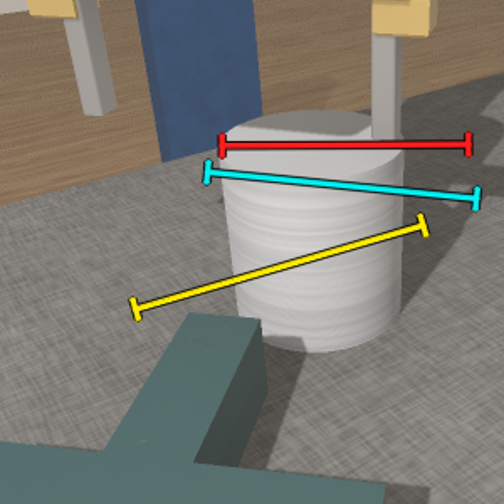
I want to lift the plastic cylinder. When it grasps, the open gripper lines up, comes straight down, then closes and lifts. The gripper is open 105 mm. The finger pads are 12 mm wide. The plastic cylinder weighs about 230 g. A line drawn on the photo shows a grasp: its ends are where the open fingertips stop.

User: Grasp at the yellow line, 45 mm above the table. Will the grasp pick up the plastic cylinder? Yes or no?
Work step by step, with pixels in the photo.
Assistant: Open fingertips: (135, 309) and (423, 225)
Way in: clear.
The fingers overlap it by 26 mm from their tips.
They only catch its edge, so the first finger pushes it aside.
Answer: No
